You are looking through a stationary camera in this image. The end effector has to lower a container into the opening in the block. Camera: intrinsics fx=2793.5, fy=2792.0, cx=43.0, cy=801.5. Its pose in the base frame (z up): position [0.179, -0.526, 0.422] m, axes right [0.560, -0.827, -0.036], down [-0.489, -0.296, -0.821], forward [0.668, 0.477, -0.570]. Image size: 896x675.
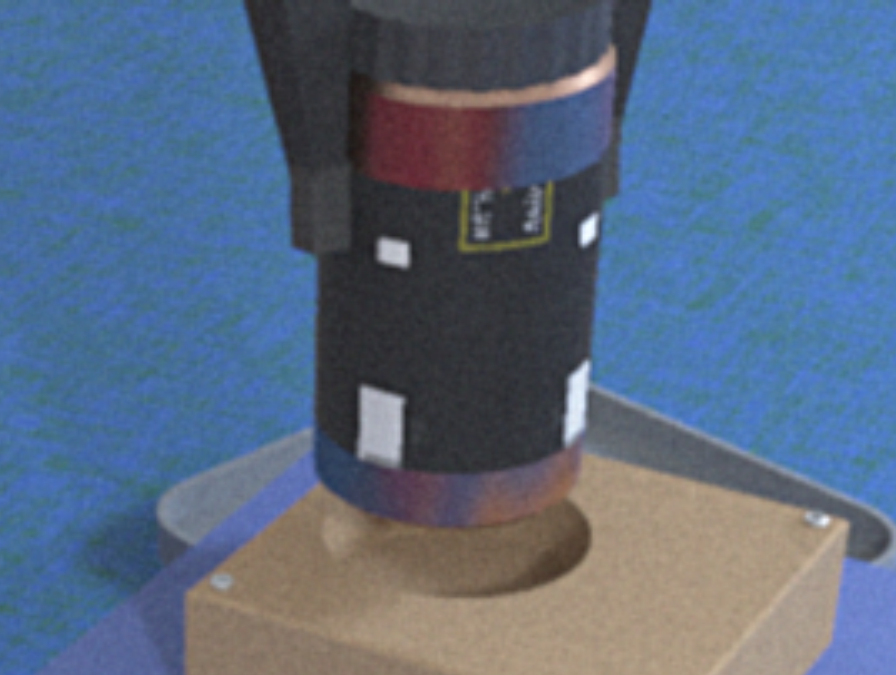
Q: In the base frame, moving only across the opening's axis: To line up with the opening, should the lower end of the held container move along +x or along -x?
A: +x

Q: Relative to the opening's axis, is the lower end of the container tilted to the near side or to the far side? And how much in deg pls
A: 0 deg

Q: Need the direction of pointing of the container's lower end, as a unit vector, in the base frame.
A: [0.00, 0.00, -1.00]

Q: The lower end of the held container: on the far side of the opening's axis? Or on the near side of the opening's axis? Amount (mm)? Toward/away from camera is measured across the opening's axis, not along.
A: near side, 4 mm

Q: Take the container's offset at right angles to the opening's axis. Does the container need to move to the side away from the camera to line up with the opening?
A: Yes

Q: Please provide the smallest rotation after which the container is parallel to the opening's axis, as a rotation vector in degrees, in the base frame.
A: [0, 0, 0]

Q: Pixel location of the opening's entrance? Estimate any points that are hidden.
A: (456, 530)

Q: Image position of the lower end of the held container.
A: (445, 469)

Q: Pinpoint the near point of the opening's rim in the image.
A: (453, 598)

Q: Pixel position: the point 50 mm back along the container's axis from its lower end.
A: (457, 247)

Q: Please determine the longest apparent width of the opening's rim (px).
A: 270 px

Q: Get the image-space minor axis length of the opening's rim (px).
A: 131 px

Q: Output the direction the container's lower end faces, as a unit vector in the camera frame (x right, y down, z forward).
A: [0.04, 0.82, 0.57]

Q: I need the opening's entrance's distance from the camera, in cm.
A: 60.8 cm

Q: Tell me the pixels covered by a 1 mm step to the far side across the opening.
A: 2.3

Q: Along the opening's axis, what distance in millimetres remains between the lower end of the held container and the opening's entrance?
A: 17 mm

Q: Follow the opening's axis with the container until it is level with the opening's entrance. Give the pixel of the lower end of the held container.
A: (442, 538)
